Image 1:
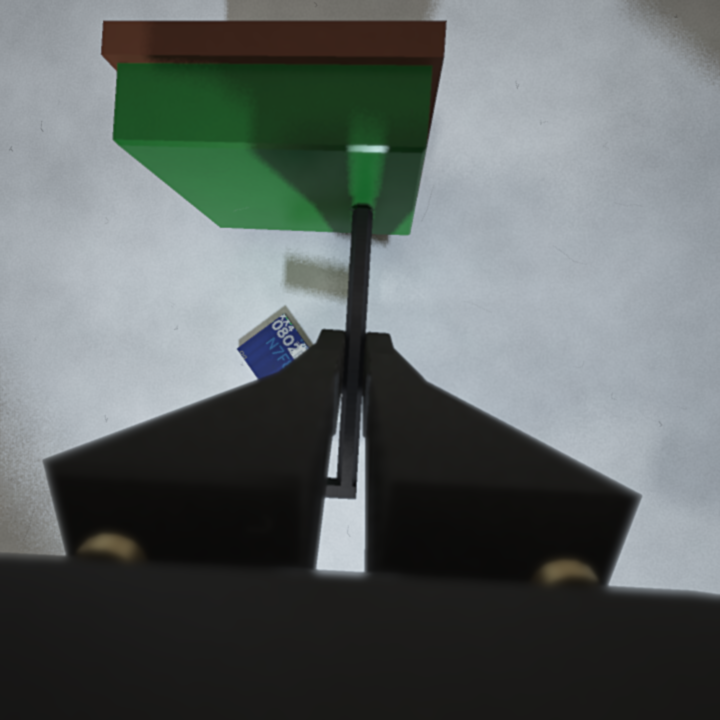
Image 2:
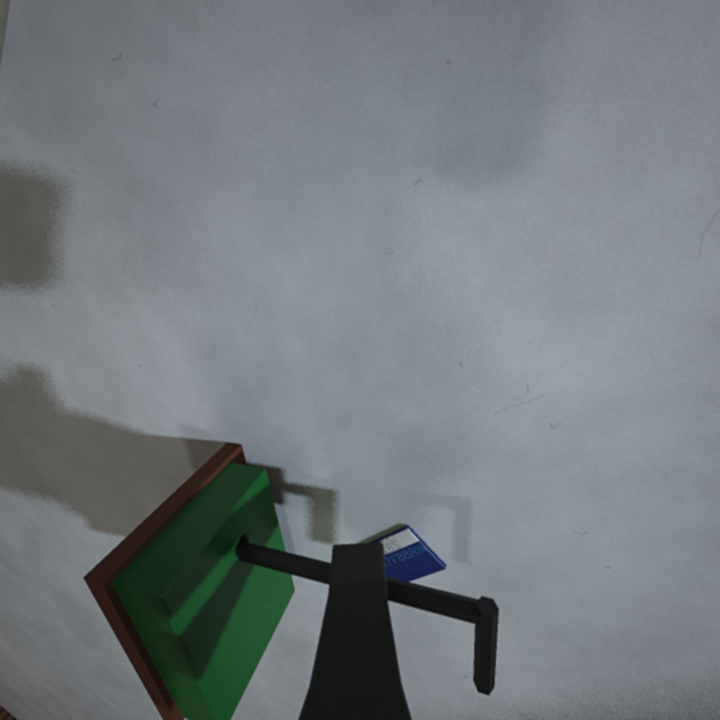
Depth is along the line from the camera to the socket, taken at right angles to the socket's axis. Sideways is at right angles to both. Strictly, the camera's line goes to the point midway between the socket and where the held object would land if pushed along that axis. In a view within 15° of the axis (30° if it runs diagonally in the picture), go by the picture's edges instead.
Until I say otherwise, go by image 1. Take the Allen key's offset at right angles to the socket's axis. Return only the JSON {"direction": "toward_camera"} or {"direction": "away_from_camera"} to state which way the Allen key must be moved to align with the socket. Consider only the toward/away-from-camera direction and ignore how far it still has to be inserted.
{"direction": "away_from_camera"}
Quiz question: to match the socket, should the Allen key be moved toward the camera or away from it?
Away from it
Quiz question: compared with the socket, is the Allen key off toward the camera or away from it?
Toward it
